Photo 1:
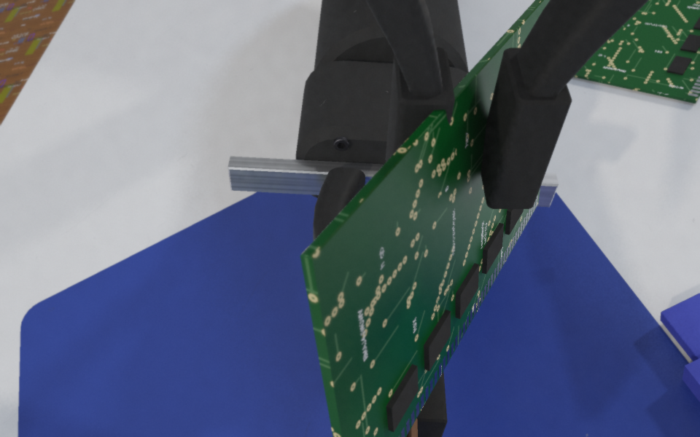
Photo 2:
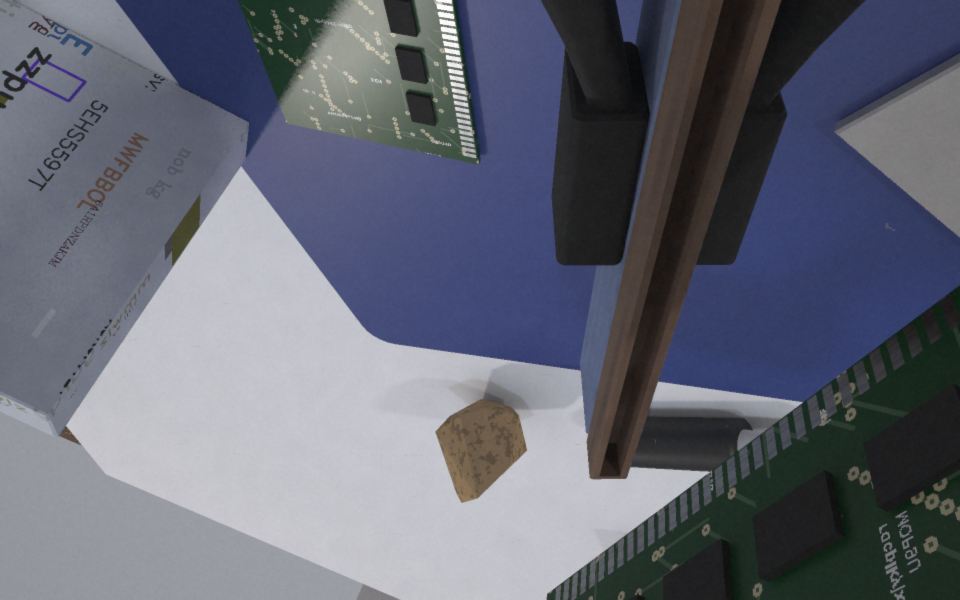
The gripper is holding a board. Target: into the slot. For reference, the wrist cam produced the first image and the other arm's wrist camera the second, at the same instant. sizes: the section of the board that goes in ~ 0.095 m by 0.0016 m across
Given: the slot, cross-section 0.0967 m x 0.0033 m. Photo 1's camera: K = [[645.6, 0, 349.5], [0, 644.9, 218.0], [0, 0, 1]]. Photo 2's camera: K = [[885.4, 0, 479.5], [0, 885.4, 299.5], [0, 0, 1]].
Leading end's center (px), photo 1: [464, 326]
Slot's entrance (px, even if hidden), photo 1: [402, 390]
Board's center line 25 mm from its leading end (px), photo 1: [467, 235]
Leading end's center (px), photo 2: [806, 405]
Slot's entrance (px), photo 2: [658, 303]
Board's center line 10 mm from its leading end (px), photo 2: [821, 488]
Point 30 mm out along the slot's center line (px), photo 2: [696, 555]
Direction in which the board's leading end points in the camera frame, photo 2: [0.13, -0.67, 0.73]
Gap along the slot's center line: 17.4 mm
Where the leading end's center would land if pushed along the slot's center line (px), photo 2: [771, 266]
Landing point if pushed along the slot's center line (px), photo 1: [451, 365]
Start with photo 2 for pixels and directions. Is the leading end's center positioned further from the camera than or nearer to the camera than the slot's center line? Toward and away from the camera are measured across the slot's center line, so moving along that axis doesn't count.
Nearer
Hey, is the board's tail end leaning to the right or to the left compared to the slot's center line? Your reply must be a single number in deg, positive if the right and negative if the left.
-3.7
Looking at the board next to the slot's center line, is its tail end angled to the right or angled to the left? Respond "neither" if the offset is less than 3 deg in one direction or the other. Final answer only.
Left
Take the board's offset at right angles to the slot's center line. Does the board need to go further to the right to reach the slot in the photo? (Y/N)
N
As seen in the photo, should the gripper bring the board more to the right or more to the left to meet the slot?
It should bring it more to the left.
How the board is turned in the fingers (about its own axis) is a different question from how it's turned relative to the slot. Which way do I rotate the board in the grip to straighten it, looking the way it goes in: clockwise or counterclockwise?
counterclockwise
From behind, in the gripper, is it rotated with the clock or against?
with
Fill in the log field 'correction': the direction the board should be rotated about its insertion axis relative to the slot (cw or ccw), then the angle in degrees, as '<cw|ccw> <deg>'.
ccw 28.1
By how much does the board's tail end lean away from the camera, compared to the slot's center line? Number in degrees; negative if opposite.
-14.1
